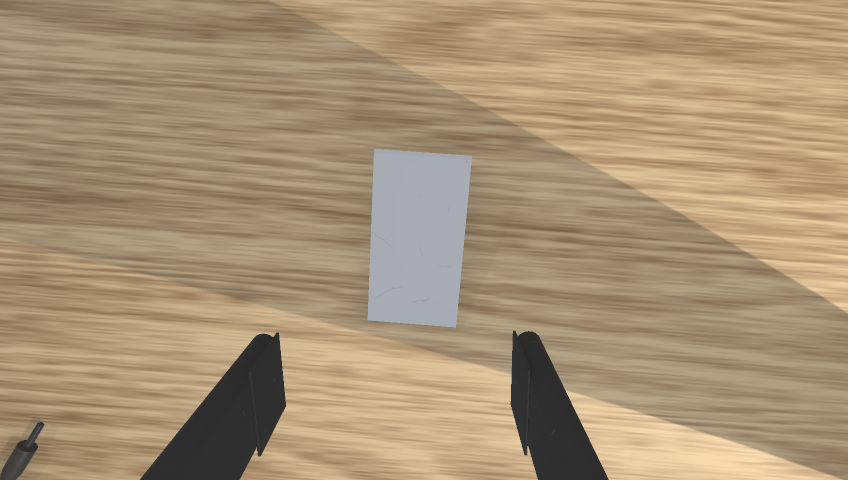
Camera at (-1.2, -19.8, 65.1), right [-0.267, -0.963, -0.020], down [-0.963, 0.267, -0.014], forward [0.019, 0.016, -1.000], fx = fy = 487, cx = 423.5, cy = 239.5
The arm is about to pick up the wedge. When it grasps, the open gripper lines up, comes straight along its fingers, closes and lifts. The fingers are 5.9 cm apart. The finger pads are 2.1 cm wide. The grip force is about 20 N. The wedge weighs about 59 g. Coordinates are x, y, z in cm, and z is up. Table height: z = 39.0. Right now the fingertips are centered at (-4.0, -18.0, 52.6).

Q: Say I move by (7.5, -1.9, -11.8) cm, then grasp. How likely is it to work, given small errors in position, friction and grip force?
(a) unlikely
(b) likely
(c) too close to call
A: c

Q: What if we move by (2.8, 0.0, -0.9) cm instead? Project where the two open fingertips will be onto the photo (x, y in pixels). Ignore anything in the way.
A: (267, 265) and (479, 262)

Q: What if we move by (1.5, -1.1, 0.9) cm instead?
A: (299, 304) and (545, 302)

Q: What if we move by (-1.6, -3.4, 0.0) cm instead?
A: (425, 394) and (656, 393)

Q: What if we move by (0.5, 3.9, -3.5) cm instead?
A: (198, 360) and (375, 359)
